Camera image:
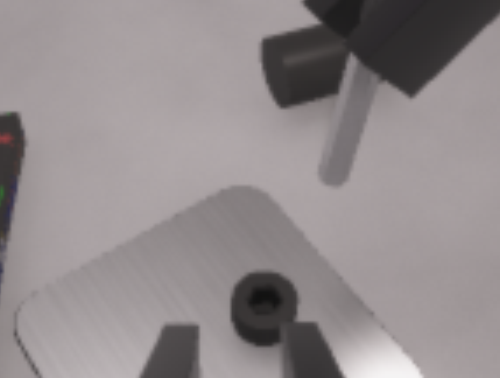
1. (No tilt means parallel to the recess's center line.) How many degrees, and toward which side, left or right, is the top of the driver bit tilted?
6 degrees, right
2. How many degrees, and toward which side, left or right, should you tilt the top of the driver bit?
6 degrees, left
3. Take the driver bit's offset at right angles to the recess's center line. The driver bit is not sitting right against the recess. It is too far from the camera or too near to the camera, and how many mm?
Too far from the camera, by 13.6 mm.
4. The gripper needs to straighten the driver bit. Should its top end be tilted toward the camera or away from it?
toward
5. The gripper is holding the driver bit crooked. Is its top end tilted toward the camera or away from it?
away
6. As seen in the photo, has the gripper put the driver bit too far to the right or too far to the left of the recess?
It has put it too far to the right.
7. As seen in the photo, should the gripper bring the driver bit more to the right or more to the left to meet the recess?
It should bring it more to the left.
